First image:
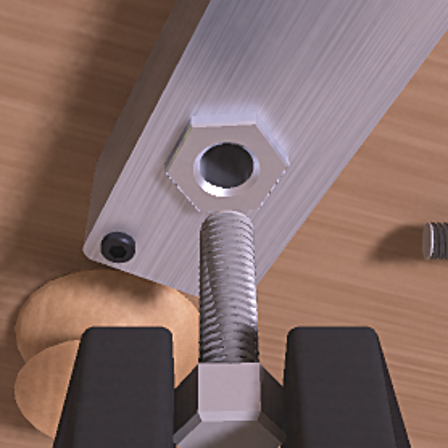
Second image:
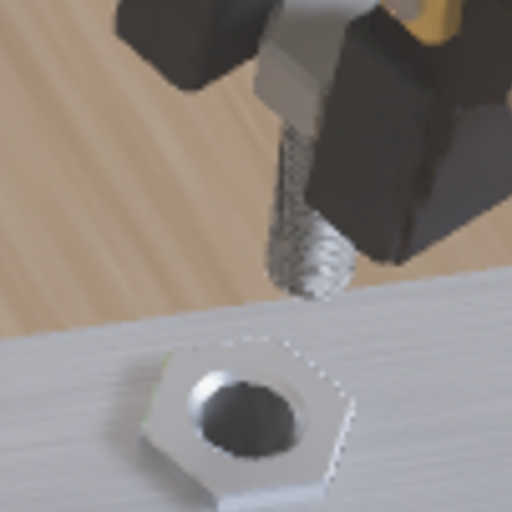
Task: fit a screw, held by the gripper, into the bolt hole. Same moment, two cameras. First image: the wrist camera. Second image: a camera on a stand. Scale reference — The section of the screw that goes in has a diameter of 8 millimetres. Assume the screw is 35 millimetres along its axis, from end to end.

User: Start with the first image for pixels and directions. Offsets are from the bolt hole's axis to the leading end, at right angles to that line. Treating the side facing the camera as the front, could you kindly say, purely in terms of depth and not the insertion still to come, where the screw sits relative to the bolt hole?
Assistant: In front of it
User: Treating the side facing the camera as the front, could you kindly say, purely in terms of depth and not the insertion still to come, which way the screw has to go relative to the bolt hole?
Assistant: Toward the back
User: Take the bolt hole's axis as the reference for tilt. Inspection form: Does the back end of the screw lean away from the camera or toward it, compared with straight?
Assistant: The back end leans 6° away from the camera.
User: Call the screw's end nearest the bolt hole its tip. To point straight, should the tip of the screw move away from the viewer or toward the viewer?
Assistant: away
